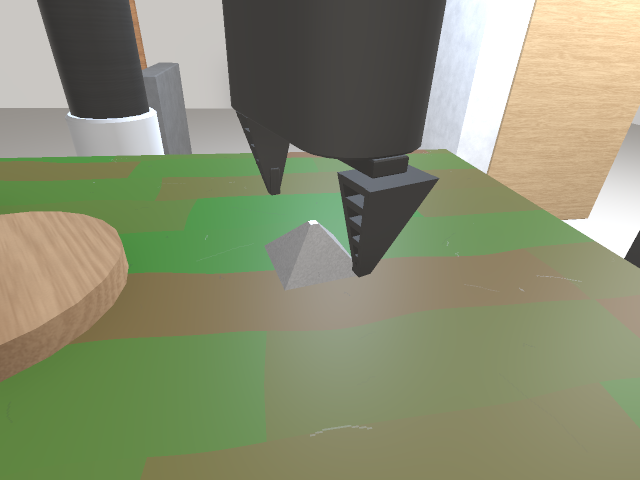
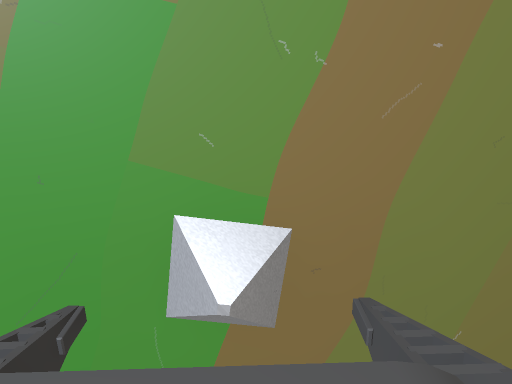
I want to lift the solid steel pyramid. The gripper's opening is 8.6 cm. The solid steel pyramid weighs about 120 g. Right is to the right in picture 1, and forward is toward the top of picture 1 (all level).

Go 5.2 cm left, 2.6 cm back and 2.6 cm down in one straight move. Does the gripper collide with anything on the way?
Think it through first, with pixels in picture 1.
Path of the gripper's tip: (309, 225) to (200, 294)
Height above the table: 2.0 cm to -0.6 cm
After 5.0 cm, a finger hits the table at (263, 337).
Answer: Yes.
